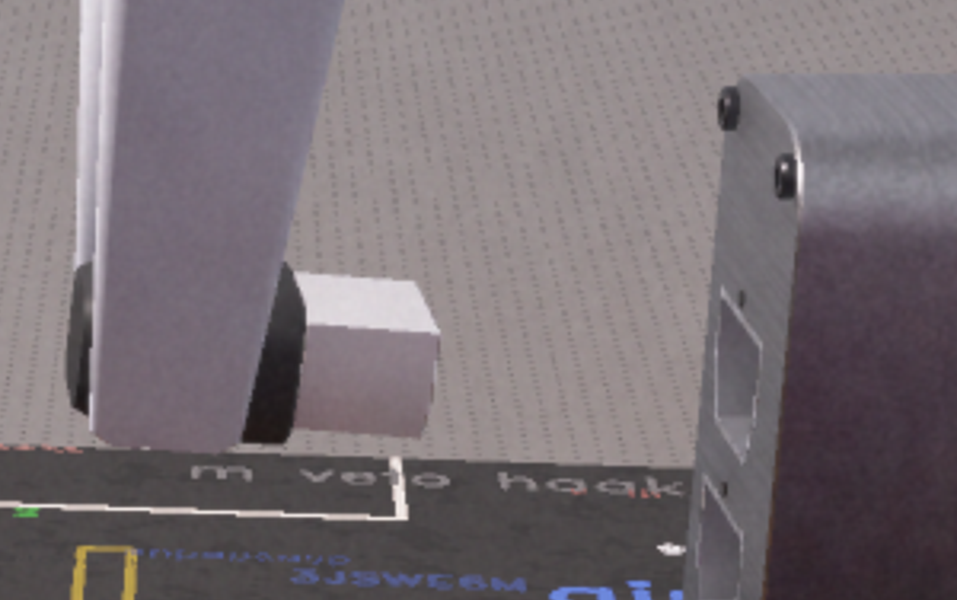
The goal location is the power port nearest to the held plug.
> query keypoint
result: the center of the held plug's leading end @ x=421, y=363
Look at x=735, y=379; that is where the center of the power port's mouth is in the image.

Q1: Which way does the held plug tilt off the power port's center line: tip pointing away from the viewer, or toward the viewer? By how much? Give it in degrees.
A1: away, 1 deg

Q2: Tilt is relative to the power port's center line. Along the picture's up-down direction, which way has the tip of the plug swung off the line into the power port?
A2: Downward

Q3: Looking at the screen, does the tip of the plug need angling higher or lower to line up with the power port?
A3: Higher

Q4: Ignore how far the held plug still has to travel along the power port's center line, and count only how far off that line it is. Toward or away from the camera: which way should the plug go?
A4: Away from the camera

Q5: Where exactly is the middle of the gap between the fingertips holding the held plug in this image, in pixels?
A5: x=153, y=409

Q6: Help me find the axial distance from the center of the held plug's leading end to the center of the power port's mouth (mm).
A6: 38.5 mm

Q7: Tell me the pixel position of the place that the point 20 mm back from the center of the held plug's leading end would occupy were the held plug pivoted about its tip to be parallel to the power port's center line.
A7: x=254, y=362

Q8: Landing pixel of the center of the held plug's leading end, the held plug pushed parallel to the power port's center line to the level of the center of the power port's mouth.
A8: x=743, y=365
